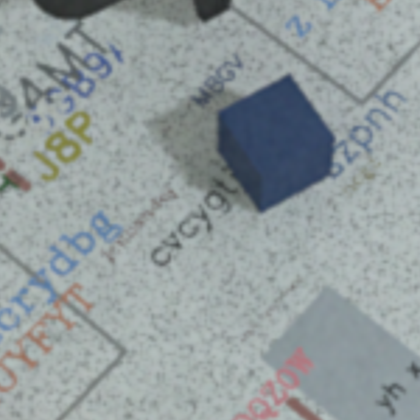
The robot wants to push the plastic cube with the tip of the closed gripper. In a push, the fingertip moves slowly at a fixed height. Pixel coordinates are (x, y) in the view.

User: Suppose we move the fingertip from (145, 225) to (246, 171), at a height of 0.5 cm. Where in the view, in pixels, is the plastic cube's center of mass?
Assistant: (275, 144)

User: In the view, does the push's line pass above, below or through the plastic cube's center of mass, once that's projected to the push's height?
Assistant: Through it

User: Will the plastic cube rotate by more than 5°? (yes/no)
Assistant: no
